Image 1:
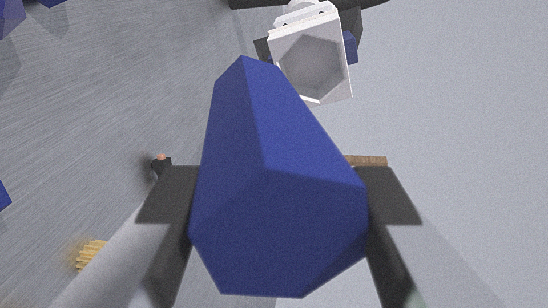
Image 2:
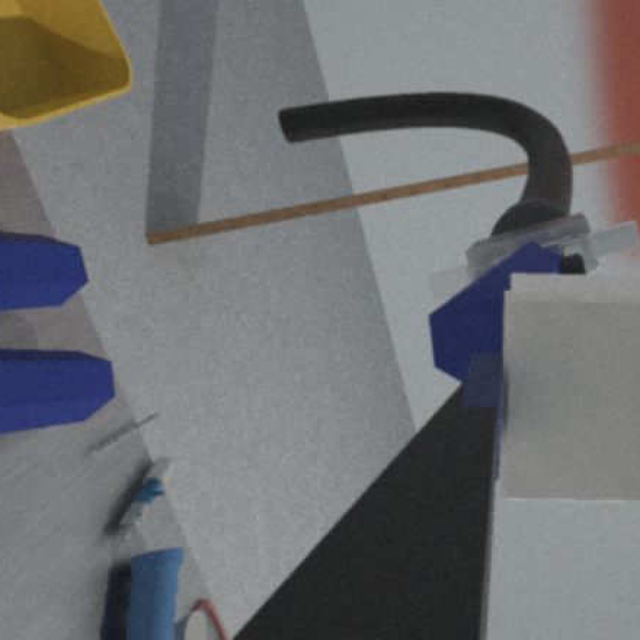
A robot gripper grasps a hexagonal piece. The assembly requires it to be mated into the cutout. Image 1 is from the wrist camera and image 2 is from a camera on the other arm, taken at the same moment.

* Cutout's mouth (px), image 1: (311, 70)
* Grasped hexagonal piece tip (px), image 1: (251, 91)
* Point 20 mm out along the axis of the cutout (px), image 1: (313, 81)
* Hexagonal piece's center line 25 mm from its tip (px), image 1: (255, 108)
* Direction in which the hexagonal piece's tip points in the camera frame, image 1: [-0.14, -0.50, 0.86]
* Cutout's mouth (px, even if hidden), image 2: (585, 360)
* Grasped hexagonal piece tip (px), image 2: (476, 342)
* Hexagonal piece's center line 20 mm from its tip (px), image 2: (492, 323)
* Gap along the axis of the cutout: 30.0 mm
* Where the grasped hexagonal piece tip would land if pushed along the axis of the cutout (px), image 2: (469, 382)
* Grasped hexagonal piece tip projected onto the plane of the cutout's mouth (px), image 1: (258, 73)
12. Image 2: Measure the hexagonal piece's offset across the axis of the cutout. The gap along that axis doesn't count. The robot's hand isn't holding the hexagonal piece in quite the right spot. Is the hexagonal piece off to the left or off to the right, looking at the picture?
It's off to the left.
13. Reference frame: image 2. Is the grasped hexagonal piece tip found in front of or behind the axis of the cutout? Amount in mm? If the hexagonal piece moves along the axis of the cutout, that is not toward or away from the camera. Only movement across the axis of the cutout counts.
3.7 mm behind
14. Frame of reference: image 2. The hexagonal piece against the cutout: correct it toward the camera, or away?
toward the camera
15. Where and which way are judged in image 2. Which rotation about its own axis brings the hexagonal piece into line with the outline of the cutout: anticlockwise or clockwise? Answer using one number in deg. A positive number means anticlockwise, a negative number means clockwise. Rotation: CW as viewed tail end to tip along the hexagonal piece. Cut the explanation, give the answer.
+6
